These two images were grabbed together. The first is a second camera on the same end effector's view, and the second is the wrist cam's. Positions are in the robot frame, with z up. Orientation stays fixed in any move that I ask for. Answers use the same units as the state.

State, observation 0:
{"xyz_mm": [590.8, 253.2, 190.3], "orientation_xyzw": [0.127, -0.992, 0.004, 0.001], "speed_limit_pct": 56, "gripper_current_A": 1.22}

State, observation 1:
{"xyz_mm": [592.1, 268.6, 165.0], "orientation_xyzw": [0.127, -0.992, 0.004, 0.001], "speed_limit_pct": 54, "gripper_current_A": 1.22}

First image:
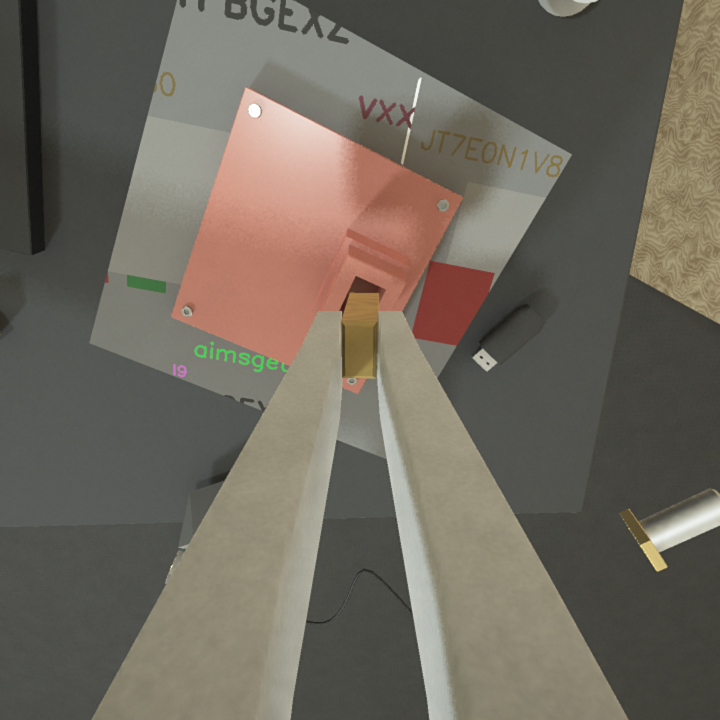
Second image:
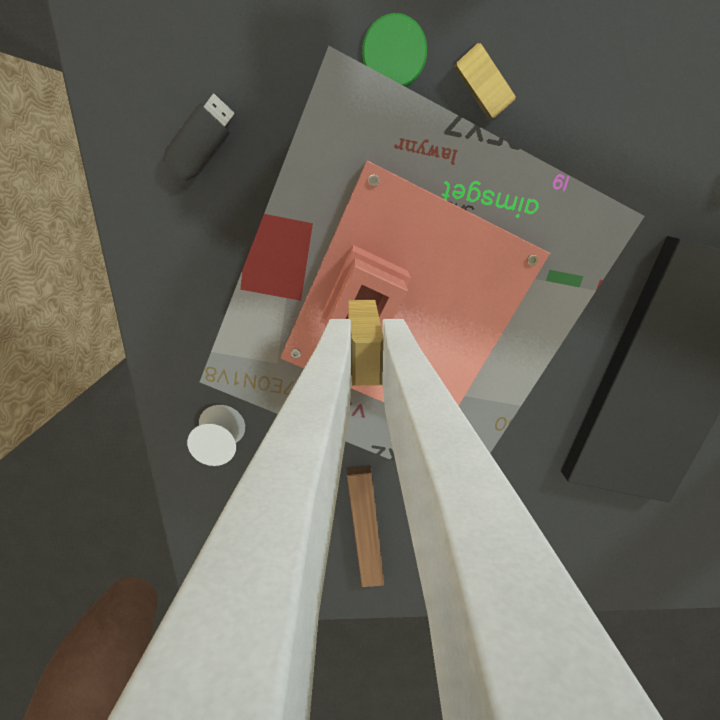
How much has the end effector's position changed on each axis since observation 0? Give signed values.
[1.3, 15.4, -25.3]
